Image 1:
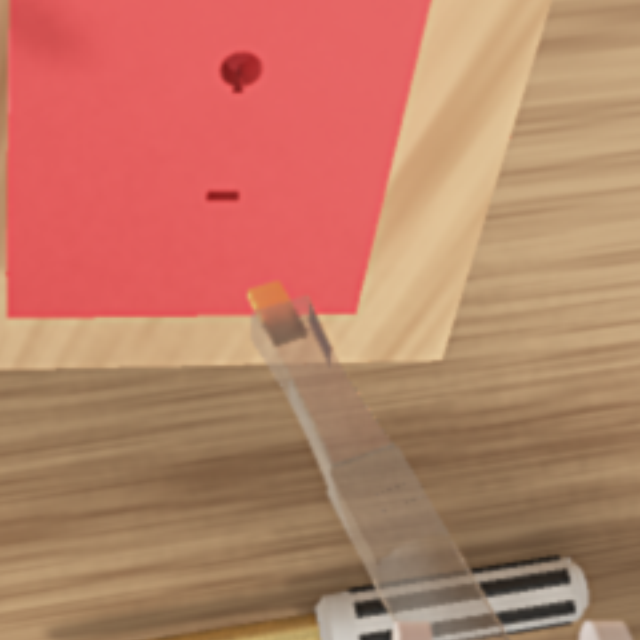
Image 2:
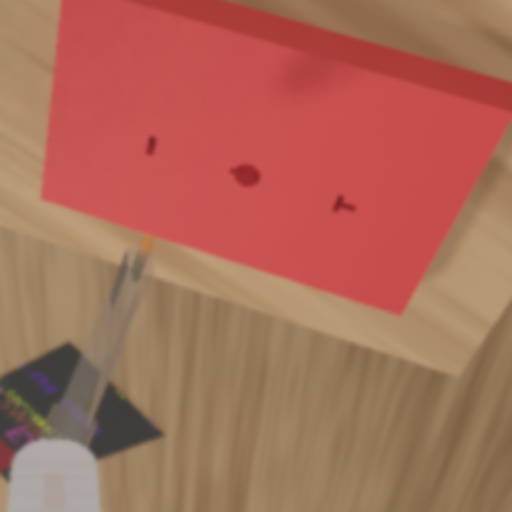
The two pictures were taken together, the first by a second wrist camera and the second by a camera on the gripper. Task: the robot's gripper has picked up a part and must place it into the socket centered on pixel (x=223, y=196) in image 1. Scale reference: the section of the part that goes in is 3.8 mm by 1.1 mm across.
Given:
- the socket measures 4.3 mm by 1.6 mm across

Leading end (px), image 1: (263, 288)
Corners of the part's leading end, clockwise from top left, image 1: (246, 289), (279, 279), (279, 286), (246, 296)
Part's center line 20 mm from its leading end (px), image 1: (338, 425)
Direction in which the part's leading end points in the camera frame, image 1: [-0.39, -0.64, 0.66]
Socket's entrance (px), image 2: (151, 145)
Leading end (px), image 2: (149, 240)
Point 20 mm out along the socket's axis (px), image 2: (118, 209)
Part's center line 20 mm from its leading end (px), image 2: (110, 333)
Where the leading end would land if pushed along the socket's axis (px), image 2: (188, 159)
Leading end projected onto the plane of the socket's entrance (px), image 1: (233, 148)
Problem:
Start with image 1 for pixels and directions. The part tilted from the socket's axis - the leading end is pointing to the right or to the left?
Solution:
Left
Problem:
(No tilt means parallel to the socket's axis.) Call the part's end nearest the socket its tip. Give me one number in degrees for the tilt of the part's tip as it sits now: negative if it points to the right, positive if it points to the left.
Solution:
+13°
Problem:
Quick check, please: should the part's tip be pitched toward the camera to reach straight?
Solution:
No
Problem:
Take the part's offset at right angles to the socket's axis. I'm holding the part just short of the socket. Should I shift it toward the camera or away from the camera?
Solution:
I should shift it away from the camera.
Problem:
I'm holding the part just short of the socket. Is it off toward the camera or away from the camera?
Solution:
It's off toward the camera.
